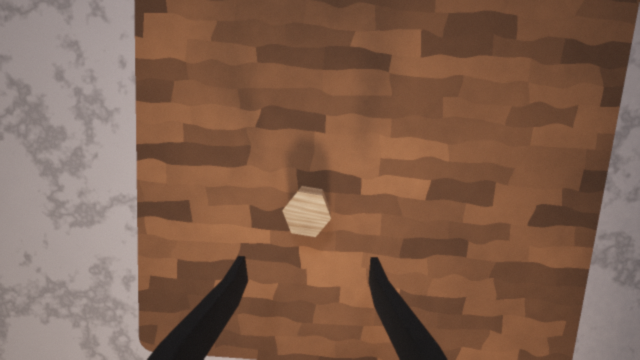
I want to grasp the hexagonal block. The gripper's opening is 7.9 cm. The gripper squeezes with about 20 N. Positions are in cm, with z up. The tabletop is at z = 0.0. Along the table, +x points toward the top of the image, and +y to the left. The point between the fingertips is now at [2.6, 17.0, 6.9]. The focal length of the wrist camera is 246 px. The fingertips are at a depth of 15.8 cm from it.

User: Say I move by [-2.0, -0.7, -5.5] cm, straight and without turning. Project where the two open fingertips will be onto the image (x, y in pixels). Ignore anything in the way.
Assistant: [274, 261] and [364, 262]

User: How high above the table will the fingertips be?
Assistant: 1.4 cm

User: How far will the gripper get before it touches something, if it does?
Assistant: All the way

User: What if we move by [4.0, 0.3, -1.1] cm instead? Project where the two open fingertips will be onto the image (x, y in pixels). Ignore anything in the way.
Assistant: [245, 205] and [363, 205]

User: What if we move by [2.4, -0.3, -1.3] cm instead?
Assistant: [255, 227] and [370, 227]
